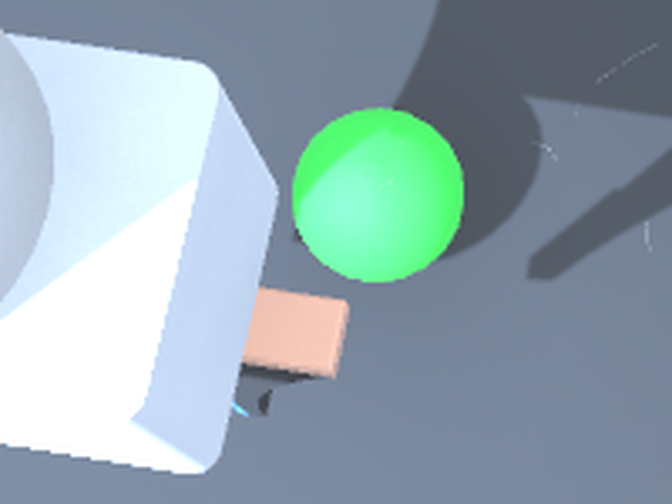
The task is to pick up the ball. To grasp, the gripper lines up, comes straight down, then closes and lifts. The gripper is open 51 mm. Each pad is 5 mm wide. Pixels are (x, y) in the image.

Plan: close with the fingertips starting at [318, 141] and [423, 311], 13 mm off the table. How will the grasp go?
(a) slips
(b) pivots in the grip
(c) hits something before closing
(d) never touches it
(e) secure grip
e
